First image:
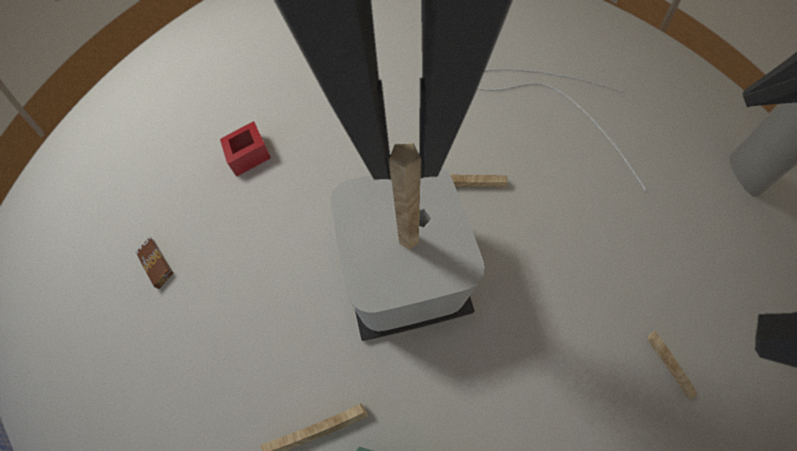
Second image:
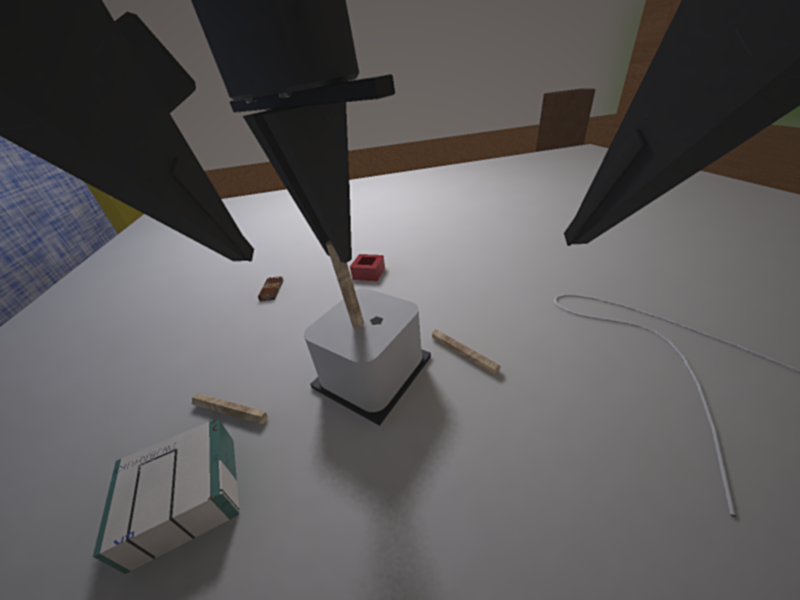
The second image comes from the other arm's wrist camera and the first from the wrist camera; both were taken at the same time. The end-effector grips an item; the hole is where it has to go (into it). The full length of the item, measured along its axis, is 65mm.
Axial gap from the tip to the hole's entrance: 0 mm
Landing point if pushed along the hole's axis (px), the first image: [408, 241]
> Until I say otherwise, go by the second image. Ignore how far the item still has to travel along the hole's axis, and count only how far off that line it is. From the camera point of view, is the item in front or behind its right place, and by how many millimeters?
In front, 1 mm
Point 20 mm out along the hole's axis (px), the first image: [423, 194]
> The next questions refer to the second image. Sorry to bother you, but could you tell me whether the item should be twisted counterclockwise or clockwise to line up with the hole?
Counterclockwise
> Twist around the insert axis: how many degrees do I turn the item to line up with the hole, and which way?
12°, counterclockwise
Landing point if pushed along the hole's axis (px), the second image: [358, 325]
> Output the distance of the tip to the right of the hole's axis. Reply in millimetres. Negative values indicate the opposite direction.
-13
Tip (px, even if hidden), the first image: [408, 240]
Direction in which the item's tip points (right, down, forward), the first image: [0.05, 0.41, 0.91]
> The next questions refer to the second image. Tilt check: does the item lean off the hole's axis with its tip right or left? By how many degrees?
4° right
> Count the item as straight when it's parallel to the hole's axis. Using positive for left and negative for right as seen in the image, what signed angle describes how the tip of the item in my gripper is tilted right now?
-4°
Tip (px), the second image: [358, 325]
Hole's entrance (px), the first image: [420, 217]
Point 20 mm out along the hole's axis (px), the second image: [372, 297]
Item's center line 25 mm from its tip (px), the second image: [349, 296]
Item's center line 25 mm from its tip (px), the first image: [407, 216]
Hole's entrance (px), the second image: [376, 320]
